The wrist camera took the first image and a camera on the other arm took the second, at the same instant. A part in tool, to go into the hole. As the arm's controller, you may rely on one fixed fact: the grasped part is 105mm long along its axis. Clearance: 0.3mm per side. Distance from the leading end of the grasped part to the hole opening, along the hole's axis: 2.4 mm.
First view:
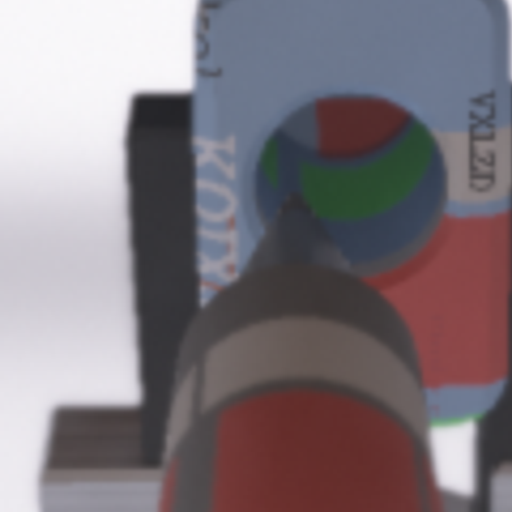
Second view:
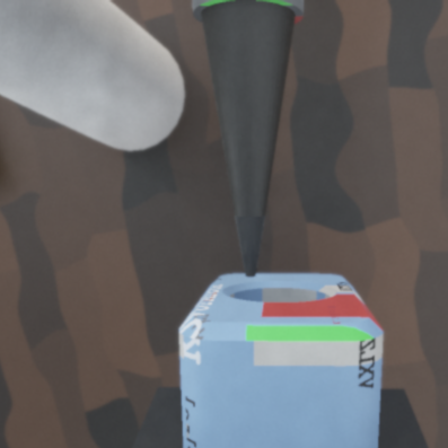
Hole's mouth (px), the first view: (351,191)
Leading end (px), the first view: (295,201)
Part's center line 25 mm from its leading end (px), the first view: (297,304)
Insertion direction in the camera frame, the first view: [0.03, -0.35, 0.94]
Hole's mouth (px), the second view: (279,290)
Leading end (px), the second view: (250,276)
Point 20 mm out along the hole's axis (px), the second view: (280,165)
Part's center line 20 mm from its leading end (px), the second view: (249,149)
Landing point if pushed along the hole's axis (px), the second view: (250,290)
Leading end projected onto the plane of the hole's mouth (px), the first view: (295,192)

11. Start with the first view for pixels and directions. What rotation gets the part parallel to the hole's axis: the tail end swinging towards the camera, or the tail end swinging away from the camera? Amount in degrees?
0.0 degrees

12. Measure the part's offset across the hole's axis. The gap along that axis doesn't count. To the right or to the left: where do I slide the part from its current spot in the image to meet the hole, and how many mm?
To the right, 5 mm
